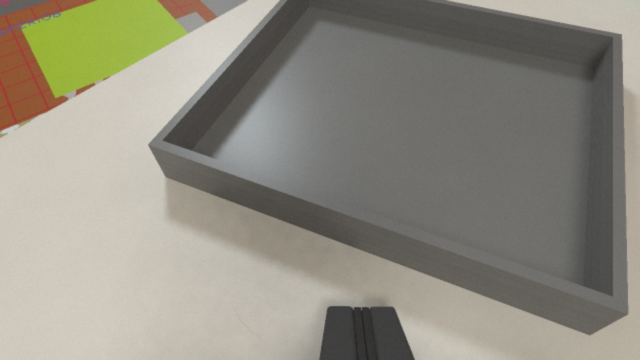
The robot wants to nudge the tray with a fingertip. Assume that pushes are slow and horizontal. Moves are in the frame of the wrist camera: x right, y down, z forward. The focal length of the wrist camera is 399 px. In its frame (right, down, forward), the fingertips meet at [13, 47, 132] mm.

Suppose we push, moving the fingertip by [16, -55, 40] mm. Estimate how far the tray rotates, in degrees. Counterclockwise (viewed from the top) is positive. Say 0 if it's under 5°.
0

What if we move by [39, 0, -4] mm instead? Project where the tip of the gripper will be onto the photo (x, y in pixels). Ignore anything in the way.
[483, 326]

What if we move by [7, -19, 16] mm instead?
[375, 255]

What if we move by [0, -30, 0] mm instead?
[361, 229]
